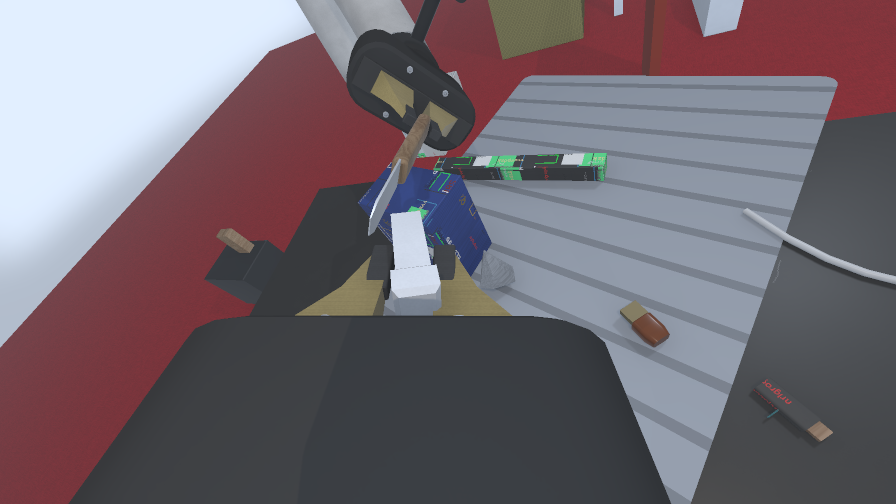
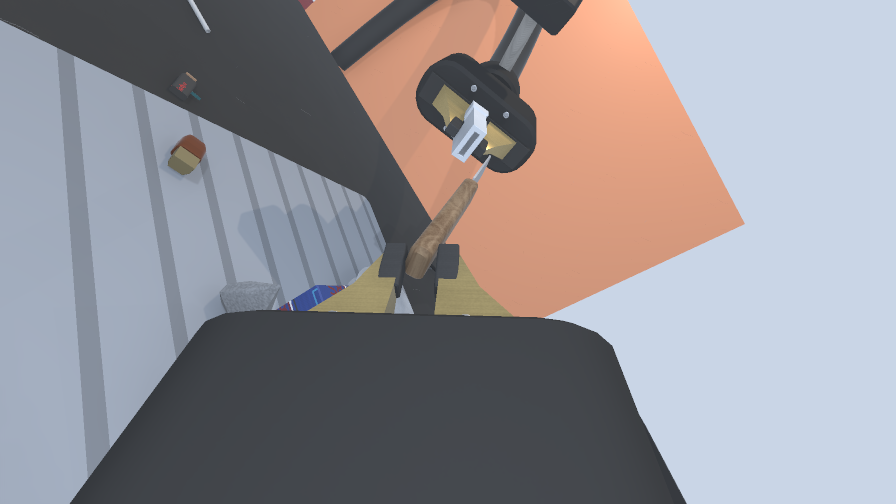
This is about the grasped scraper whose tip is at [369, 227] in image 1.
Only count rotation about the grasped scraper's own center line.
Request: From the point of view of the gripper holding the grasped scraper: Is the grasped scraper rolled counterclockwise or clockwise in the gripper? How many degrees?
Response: Clockwise, 22 deg
